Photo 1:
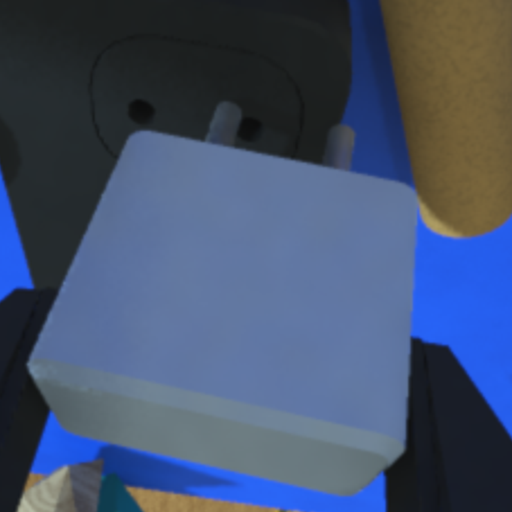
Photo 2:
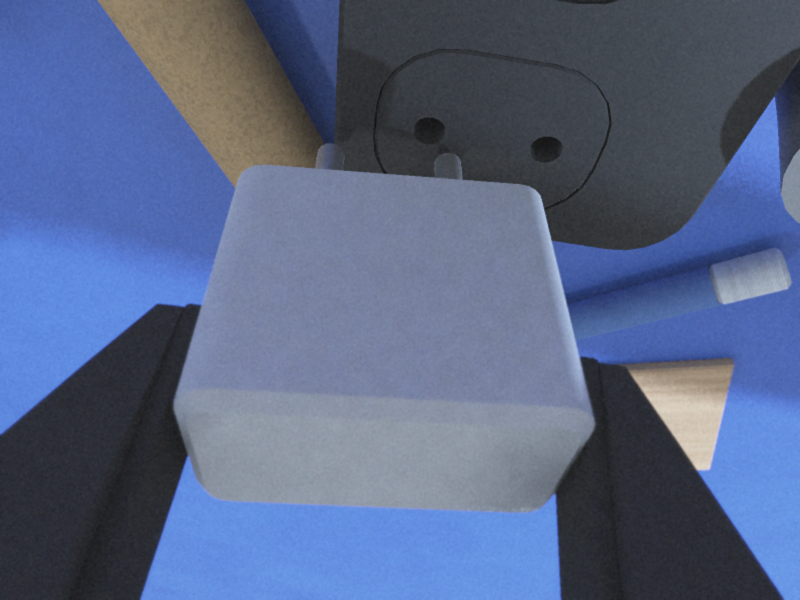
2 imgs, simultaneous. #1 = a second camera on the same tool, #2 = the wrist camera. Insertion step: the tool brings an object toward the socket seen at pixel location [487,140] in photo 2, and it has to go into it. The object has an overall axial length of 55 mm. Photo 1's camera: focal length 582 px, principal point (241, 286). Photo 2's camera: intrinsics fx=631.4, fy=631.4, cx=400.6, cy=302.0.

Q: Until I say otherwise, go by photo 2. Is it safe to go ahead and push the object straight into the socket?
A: Not yet. Swing the object's tail end 6° to the left and 5° further from the camera, pivoting on its tip. Move the object 15 mm to the right and 3 mm nearer to the camera. Then slide it straight in.
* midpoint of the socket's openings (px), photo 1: (195, 121)
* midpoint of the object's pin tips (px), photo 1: (285, 121)
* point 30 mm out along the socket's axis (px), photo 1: (164, 249)
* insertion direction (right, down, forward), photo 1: [0.10, -0.79, 0.61]
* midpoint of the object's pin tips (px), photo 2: (389, 157)
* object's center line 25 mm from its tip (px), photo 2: (387, 264)
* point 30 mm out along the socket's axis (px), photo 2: (483, 284)
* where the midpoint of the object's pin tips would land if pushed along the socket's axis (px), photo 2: (391, 148)
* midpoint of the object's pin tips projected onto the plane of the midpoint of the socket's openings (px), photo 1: (286, 112)

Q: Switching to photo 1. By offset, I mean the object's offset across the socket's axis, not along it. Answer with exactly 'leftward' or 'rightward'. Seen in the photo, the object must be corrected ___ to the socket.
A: leftward

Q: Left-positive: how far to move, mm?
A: 15 mm
